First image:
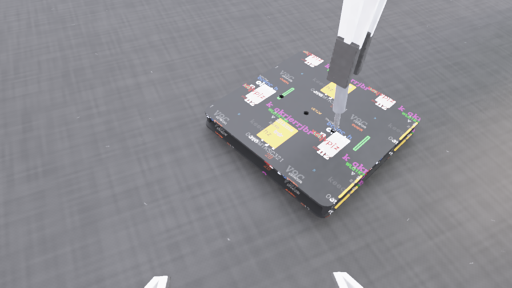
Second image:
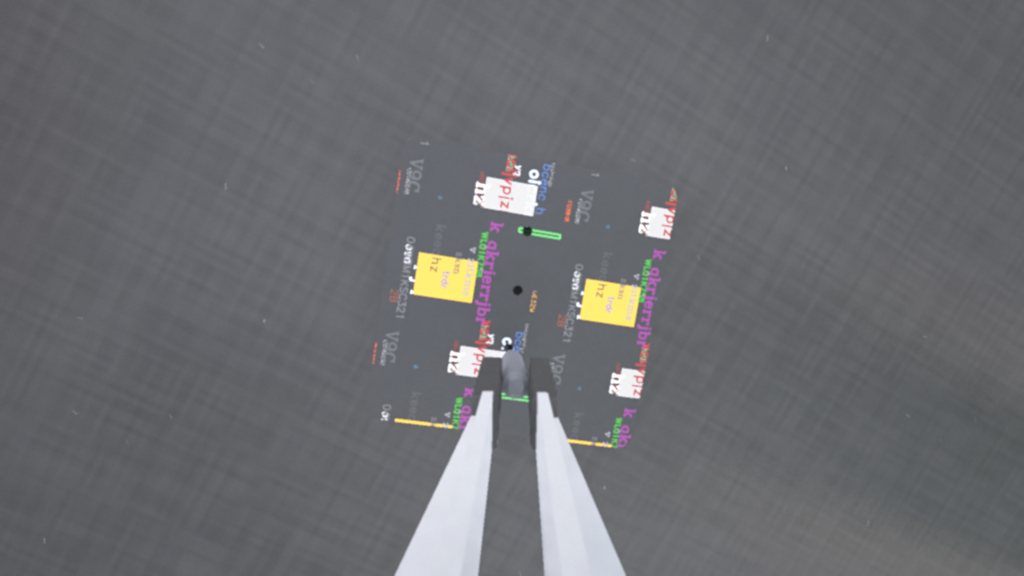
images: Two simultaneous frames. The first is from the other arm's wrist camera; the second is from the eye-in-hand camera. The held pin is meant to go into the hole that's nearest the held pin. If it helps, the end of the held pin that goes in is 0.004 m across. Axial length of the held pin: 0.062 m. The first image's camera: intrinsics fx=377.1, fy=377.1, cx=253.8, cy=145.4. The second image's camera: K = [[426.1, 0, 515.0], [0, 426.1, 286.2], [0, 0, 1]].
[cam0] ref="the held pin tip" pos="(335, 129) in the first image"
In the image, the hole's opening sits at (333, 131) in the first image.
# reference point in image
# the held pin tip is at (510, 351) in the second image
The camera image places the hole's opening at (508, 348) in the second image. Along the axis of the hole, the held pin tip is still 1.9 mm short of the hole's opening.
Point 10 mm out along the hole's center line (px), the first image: (335, 121)
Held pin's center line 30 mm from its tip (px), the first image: (340, 99)
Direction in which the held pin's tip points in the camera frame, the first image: [0.05, 0.66, 0.75]
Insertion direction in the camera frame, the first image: [-0.04, 0.66, 0.75]
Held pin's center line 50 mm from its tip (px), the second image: (514, 377)
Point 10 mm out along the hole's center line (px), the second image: (509, 353)
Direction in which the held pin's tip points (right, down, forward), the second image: [-0.04, -0.02, 1.00]
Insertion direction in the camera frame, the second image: [-0.09, -0.09, 0.99]
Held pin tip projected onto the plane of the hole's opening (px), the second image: (510, 350)
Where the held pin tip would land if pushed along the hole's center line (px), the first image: (335, 131)

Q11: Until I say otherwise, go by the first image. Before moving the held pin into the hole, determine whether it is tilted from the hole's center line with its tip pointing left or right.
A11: Right

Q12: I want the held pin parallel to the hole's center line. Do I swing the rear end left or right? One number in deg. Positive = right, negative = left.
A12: 5

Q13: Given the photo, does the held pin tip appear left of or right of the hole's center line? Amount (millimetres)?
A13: Right, 1.5 mm

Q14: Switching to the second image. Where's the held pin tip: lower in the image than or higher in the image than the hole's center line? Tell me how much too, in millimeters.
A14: Lower, 1.3 mm

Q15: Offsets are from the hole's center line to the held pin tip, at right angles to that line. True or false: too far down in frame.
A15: True
